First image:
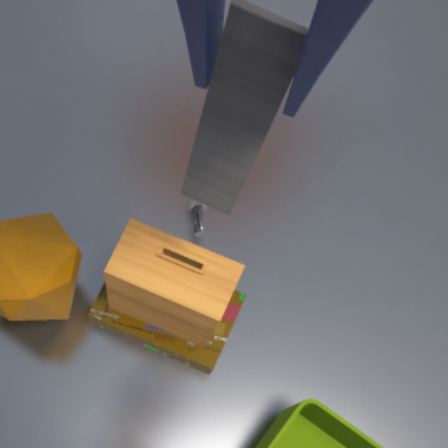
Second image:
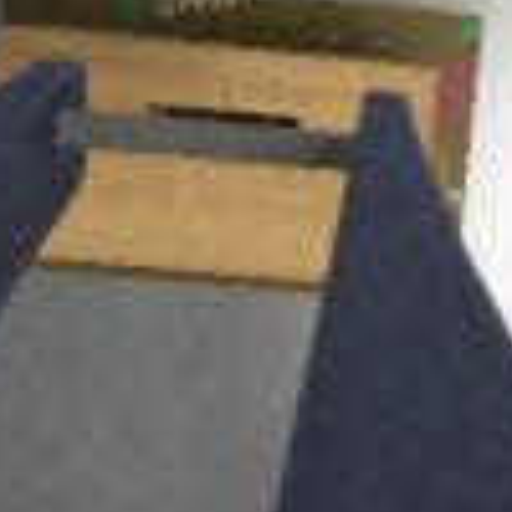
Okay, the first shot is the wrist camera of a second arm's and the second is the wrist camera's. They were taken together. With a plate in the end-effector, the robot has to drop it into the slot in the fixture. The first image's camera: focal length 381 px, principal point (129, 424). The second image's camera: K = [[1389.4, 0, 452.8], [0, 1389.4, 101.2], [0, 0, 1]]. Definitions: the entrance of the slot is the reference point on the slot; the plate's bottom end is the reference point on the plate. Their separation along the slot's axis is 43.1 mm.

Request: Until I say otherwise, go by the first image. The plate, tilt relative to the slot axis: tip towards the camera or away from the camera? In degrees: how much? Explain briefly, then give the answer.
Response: If it were straight, the plate would be seen about 39° from end-on
It's seen about 43° from end-on
Its back end leans 43 - 39 = 4° away from the camera, so its tip points towards the camera
Final answer: Towards, 4°
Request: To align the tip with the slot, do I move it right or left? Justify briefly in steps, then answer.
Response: Tip at (206, 202), slot at (182, 258)
Gap along the axis ≈ 43.1 mm
Pushed straight in, it lands at (191, 259)
Its miss has a component of 8.9 px right
Scale that way ≈ 1.84 px/mm
Offset = 8.9 / 1.84 = 4.8 mm
Final answer: Left
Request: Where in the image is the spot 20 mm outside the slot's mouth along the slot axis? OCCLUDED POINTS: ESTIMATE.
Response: (187, 235)
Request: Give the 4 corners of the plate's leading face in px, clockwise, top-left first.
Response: (183, 188), (231, 210), (229, 216), (180, 194)
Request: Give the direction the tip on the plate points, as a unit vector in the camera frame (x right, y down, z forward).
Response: [-0.07, 0.18, 0.98]
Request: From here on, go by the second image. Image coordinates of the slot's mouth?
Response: (222, 121)
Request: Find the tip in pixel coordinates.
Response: (227, 133)
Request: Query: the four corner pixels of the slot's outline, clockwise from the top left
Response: (147, 102), (299, 117), (297, 139), (145, 124)
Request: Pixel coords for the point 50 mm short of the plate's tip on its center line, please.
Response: (213, 138)
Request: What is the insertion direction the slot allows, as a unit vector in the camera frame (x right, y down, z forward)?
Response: [-0.07, -0.05, 1.00]
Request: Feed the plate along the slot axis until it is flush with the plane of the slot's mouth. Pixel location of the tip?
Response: (253, 113)
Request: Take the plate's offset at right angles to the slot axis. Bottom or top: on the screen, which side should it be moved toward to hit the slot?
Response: bottom
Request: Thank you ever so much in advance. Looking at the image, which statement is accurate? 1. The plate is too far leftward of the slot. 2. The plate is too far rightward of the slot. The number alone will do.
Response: 2
